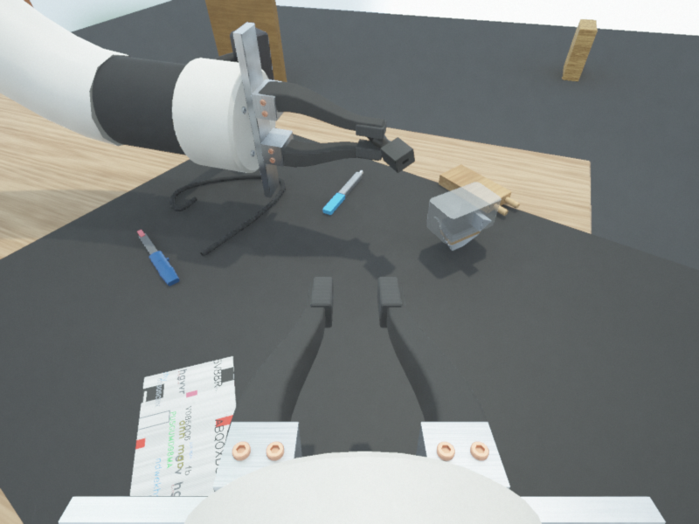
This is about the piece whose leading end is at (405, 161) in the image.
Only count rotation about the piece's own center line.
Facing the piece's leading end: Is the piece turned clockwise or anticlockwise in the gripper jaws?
anticlockwise
